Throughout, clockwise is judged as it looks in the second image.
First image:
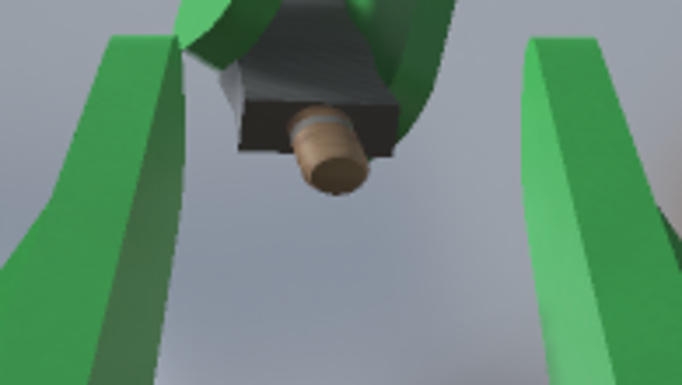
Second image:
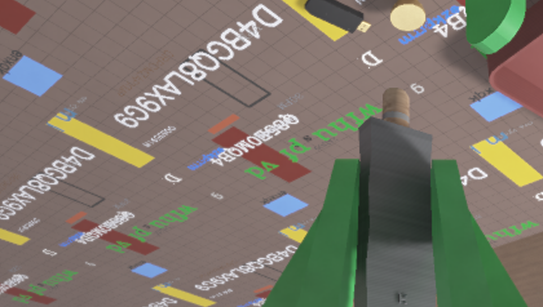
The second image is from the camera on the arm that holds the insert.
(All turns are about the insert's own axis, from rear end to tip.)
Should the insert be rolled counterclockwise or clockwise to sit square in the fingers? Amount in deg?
counterclockwise, 30.0°
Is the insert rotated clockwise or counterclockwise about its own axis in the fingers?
clockwise
